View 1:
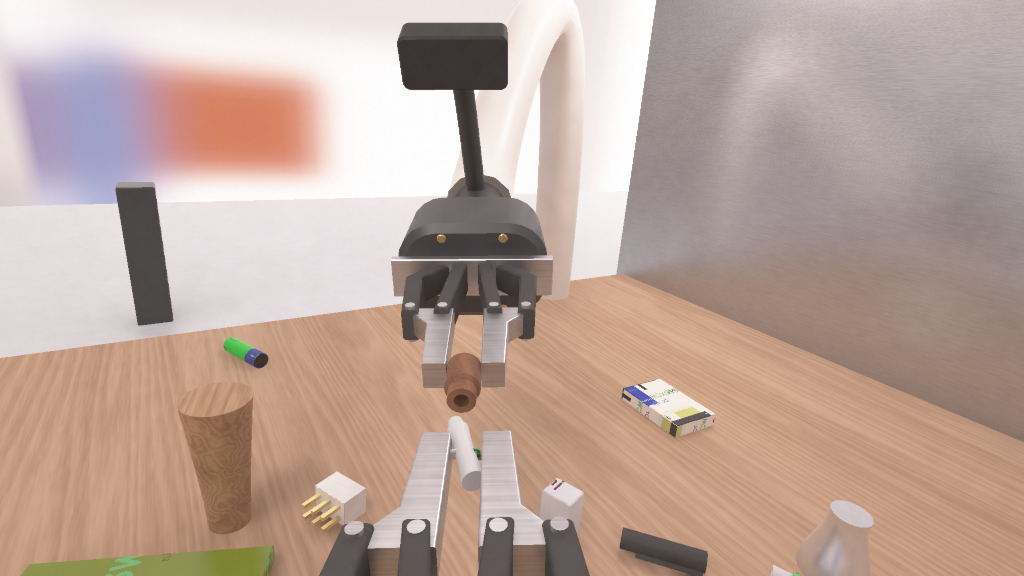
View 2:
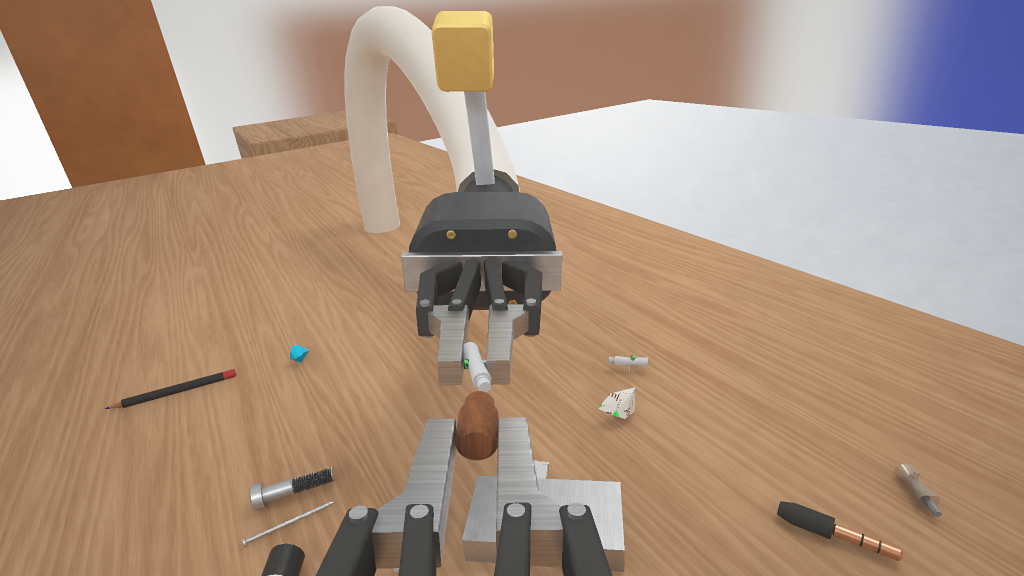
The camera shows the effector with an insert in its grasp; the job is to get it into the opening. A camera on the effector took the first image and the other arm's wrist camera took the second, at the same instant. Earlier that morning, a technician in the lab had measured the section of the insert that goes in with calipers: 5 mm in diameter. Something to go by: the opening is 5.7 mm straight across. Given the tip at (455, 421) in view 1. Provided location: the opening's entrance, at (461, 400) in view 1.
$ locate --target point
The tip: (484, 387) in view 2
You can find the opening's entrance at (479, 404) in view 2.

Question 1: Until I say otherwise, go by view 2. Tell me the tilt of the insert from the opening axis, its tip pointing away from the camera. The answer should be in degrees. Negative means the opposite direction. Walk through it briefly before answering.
Tip at (484, 387)
30 mm back along its center line: (469, 349)
If it were straight, that would be at (487, 351)
The difference has a component of 1.2 px towards the camera
At about 2.07 px/mm, that's 1.2 / 2.07 = 0.6 mm
Its tail end leans asin(0.6 / 30) = 1° that way, so its tip points away from the camera
Answer: 1

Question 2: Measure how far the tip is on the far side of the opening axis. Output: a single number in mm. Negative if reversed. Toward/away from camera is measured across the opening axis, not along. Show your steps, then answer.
View 2: tip at (484, 387), opening at (479, 404)
View 1: tip at (455, 421), opening at (461, 400)
Let g be the gap along the axis, d the offset away from view 2's camera, and s the offset to the right in view 2
s ≈ 1.6 mm
In view 2 it looks 6.3 mm out along the axis: 0.54 g - 0.84 d + 0.01 s = 6.3
In view 1 it looks 7.3 mm out along the axis: 0.6 g + 0.78 d + 0.16 s = 7.3
Solving: g = 11.7 mm, d = 0.0 mm
Answer: 0.0

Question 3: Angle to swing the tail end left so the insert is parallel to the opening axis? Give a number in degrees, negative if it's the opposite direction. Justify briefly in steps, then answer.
Tip at (484, 387)
30 mm back along its center line: (469, 349)
If it were straight, that would be at (487, 351)
The difference has a component of 17.8 px left
At about 2.32 px/mm, that's 17.8 / 2.32 = 7.7 mm
Its tail end leans asin(7.7 / 30) = 15° that way, so its tip points right
Answer: -15

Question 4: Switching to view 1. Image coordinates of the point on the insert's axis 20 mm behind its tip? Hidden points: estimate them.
(467, 459)

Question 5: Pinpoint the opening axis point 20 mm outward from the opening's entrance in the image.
(458, 437)

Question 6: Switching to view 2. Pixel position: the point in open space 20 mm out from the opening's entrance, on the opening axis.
(481, 376)

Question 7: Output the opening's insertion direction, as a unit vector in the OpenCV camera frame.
[0.01, 0.35, -0.94]

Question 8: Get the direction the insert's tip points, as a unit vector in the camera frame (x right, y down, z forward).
[0.27, 0.38, -0.89]

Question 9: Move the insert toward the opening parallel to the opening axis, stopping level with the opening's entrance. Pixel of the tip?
(483, 404)

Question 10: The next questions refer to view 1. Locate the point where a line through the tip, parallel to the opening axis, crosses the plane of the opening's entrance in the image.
(457, 401)
